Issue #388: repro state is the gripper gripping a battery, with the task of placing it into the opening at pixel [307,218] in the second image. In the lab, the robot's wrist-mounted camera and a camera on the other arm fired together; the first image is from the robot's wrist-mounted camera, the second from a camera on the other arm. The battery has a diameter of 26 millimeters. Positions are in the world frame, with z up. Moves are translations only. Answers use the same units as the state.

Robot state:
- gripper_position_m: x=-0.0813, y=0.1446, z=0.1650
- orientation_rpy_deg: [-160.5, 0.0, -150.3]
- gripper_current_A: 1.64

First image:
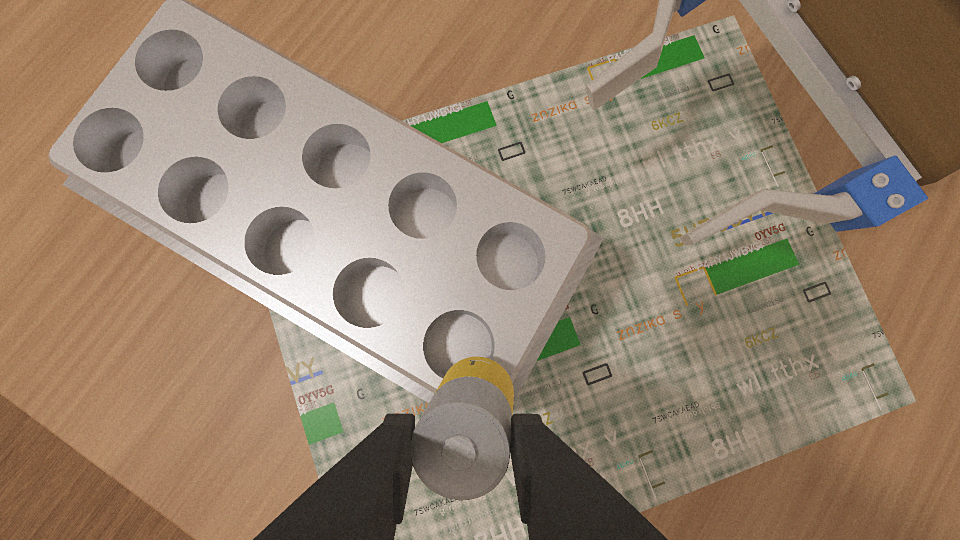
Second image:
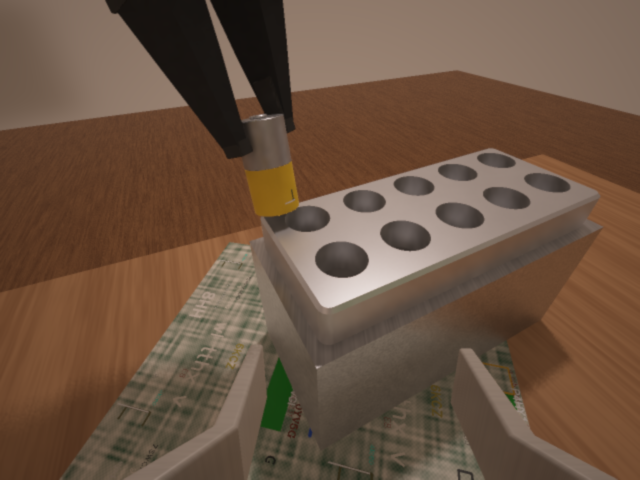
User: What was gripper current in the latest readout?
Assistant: 1.64 A
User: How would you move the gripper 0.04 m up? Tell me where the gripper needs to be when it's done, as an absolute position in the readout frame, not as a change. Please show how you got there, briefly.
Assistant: Now at x=-0.0813, y=0.1446, z=0.1650
Move by x=0.0000, y=0.0000, z=0.0400
x: -0.0813 + 0.0000 = -0.0813
y: 0.1446 + 0.0000 = 0.1446
z: 0.1650 + 0.0400 = 0.2050
So: x=-0.0813, y=0.1446, z=0.2050
